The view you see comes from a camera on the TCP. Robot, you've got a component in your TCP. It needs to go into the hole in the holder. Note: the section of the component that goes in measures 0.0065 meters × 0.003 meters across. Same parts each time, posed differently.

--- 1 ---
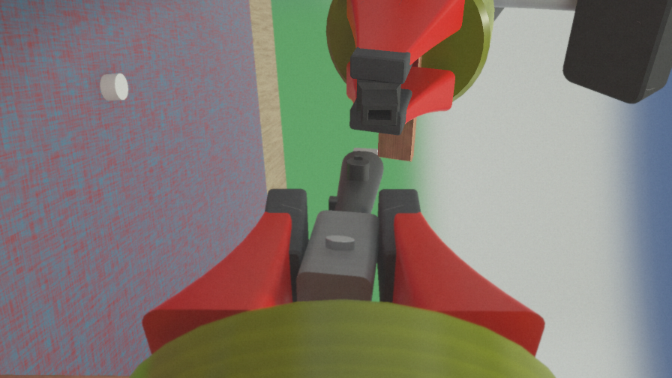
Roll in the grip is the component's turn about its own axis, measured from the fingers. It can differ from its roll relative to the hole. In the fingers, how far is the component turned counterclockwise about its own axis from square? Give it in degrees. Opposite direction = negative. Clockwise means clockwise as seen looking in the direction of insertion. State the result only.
-1
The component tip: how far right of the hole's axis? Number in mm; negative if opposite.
-4.3
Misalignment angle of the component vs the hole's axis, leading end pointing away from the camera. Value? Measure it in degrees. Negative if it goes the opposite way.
7
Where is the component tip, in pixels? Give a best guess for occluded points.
x=365, y=153
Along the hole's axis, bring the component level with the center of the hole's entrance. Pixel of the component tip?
x=365, y=115

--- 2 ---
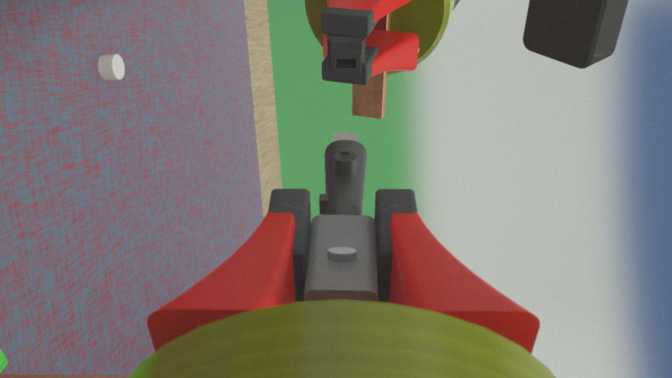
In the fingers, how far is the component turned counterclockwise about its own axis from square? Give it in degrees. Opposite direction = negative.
0
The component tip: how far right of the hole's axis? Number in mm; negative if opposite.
1.0
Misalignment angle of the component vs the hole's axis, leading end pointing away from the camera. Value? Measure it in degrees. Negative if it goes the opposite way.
0
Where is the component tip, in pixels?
x=346, y=137
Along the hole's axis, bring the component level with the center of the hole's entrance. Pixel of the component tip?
x=348, y=58

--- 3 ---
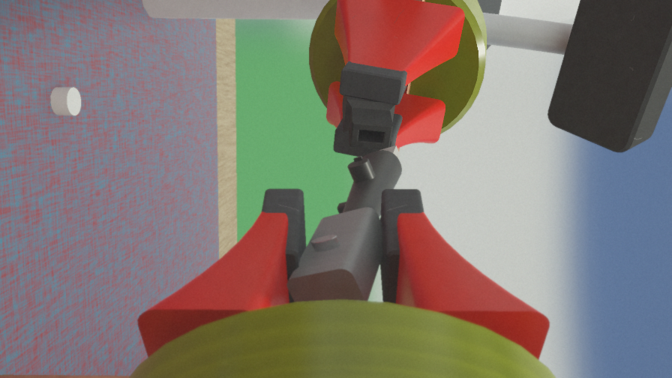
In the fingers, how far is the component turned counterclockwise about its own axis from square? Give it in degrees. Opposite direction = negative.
23
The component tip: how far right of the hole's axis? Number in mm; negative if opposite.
3.7
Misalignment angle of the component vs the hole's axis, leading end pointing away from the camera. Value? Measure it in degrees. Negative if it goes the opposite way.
4
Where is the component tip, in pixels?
x=387, y=153
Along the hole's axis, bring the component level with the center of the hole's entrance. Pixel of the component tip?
x=386, y=150

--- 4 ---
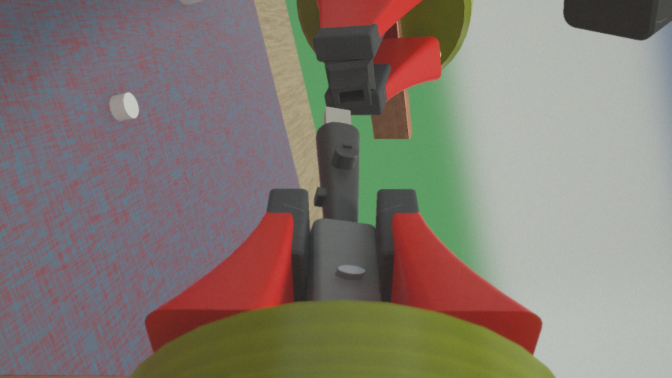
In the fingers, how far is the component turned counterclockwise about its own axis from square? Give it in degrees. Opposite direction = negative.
-13
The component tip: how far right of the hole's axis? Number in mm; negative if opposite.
-3.8
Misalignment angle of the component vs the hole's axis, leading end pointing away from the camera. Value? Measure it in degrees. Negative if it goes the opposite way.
-11
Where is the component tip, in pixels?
x=336, y=112
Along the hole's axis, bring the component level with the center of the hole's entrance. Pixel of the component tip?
x=337, y=89

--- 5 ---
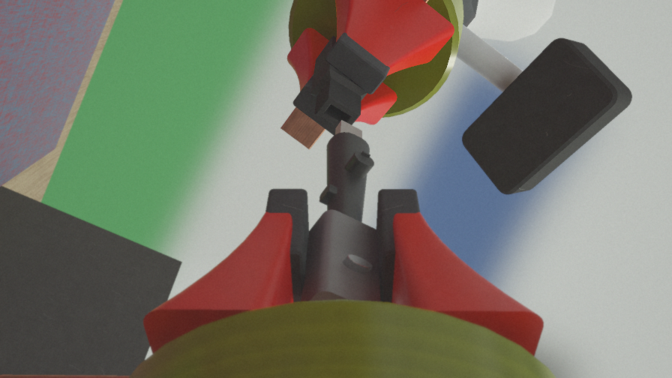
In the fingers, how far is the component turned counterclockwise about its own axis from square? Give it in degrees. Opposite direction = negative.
-31
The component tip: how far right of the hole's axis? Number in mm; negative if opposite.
3.4
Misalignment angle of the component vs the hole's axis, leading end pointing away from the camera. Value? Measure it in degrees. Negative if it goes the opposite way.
0
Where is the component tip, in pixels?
x=349, y=129
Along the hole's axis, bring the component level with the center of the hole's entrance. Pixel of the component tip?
x=350, y=107

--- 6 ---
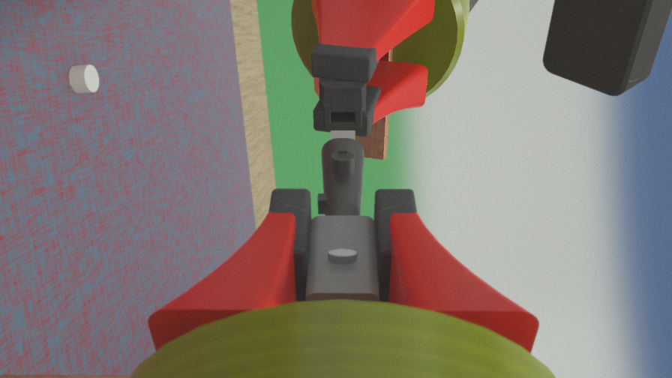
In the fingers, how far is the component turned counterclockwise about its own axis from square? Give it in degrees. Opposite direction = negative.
0
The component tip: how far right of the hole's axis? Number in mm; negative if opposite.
0.0
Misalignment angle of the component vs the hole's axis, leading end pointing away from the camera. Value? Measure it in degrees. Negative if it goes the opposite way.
0
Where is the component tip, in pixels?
x=342, y=134
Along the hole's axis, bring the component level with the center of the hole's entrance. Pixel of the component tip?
x=342, y=117

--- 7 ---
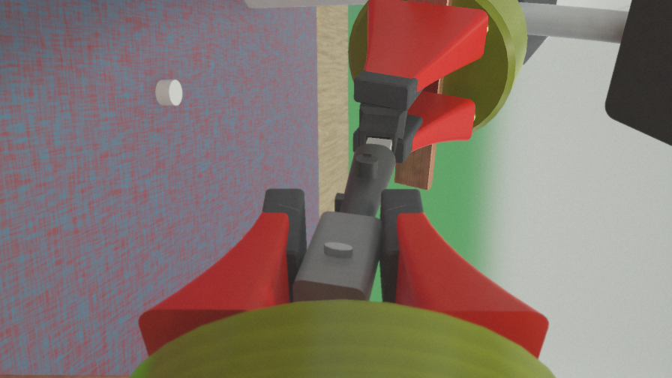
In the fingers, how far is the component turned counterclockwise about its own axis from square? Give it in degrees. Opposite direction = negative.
0
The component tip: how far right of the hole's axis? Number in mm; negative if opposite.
0.9
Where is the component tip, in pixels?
x=379, y=143
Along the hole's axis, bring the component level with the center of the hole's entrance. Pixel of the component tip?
x=384, y=124

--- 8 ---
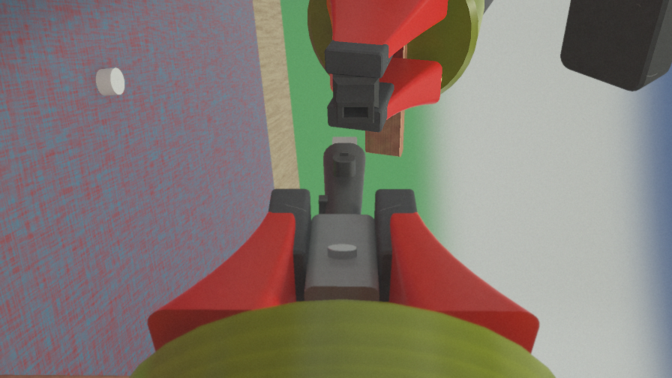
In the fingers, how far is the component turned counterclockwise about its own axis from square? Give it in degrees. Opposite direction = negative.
0
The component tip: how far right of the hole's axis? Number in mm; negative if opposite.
-2.6
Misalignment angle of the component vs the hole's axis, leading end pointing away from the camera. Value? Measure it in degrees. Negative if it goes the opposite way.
3
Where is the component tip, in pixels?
x=344, y=141
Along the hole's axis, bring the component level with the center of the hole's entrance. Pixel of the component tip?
x=346, y=117
